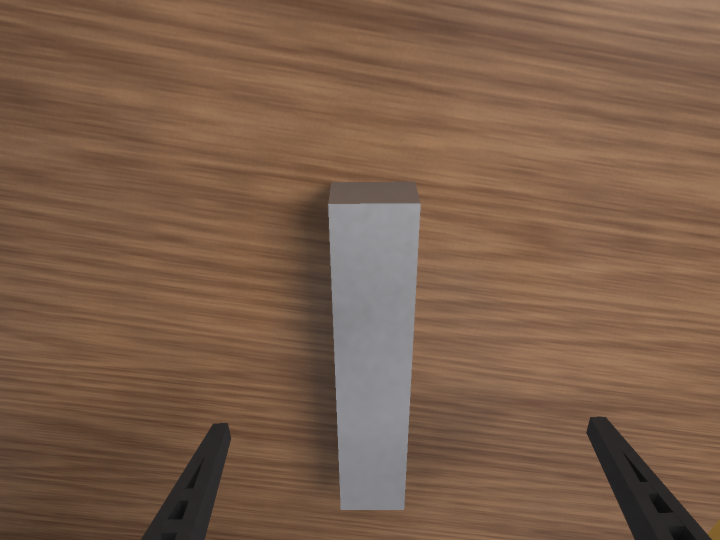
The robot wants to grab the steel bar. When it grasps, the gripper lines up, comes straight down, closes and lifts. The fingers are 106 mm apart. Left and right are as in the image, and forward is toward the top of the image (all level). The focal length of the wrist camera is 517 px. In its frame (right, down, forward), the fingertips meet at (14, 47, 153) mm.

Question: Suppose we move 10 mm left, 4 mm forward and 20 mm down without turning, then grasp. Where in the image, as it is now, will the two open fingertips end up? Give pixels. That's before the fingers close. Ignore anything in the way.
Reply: (210, 374) and (535, 368)

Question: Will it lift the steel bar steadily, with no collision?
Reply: Yes.

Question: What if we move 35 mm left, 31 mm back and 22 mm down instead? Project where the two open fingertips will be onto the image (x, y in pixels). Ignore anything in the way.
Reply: (158, 445) and (450, 440)
